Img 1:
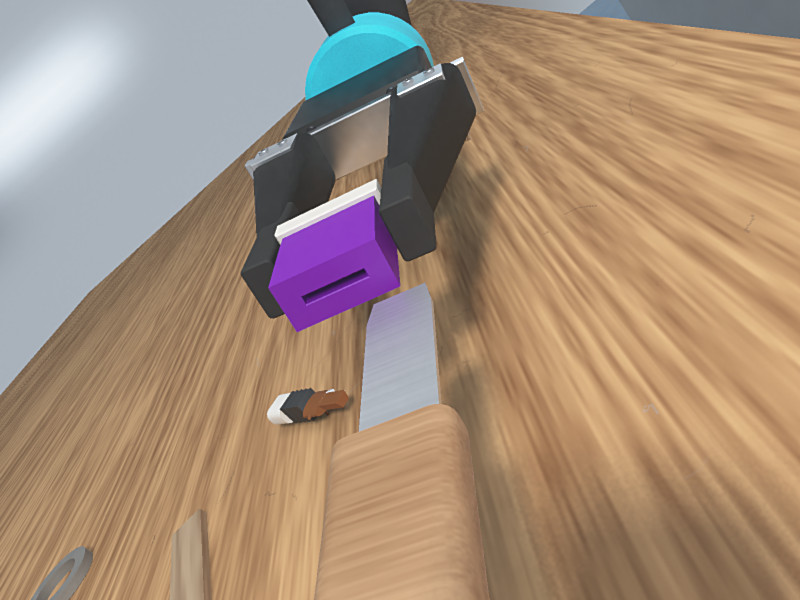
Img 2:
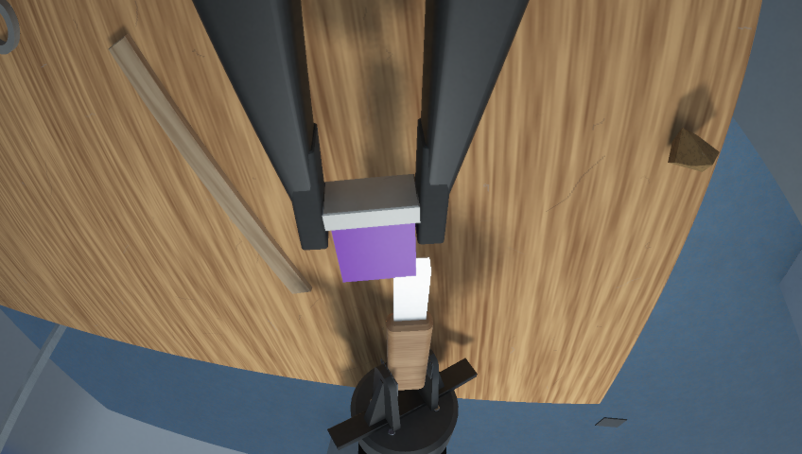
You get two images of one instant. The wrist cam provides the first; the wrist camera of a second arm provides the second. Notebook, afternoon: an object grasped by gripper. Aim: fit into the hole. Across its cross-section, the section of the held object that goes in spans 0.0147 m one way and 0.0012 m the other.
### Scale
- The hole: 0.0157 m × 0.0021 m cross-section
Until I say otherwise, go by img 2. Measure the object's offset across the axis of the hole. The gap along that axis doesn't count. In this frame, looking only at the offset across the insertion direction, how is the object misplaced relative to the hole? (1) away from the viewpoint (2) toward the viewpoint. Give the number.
1
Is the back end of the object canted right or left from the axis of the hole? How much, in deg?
3.2° left
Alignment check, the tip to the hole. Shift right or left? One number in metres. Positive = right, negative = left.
-0.0130
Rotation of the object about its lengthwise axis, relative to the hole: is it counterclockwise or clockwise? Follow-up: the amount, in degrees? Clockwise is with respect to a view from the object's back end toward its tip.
0.7° counterclockwise
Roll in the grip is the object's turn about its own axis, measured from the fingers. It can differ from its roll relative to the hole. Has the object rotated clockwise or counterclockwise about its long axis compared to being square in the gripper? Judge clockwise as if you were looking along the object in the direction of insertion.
counterclockwise
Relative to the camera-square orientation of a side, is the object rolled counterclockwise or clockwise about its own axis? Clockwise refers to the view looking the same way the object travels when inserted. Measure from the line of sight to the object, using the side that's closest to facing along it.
clockwise
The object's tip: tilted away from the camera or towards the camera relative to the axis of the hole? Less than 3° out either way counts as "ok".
ok
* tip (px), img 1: [399, 294]
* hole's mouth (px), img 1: [334, 287]
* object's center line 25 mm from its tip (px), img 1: [399, 362]
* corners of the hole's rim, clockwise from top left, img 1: [301, 297], [364, 268], [368, 276], [306, 304]
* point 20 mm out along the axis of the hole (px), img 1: [330, 333]
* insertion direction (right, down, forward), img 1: [-0.04, -0.47, 0.88]
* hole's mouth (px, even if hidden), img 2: [378, 265]
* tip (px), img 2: [413, 258]
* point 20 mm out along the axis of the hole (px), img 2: [383, 296]
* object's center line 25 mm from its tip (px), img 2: [411, 294]
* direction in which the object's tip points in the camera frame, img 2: [0.01, -0.68, -0.73]
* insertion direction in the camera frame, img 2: [-0.04, -0.69, -0.72]
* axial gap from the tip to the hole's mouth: 0.0047 m
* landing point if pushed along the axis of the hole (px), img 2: [412, 250]
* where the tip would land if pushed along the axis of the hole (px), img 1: [398, 284]
